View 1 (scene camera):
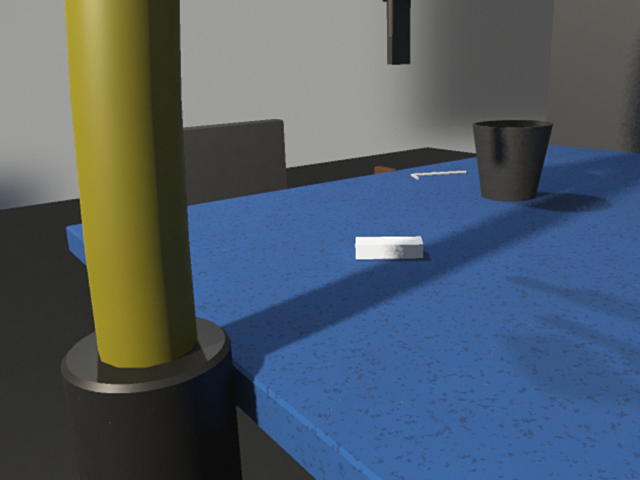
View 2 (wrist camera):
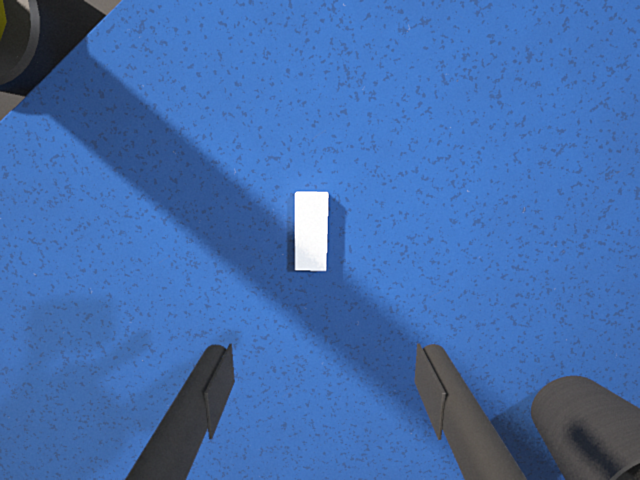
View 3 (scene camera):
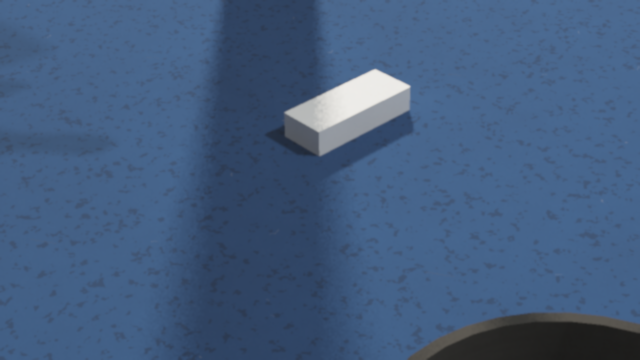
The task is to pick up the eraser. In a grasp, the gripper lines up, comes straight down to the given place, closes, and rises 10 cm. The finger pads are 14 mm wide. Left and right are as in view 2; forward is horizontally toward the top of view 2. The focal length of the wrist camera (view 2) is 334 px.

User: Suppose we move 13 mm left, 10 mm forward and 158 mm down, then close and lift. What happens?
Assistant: It's held firmly, and lifts cleanly.

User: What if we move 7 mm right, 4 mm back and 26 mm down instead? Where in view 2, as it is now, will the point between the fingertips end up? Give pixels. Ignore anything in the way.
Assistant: (342, 332)

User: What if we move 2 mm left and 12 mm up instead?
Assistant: (316, 388)
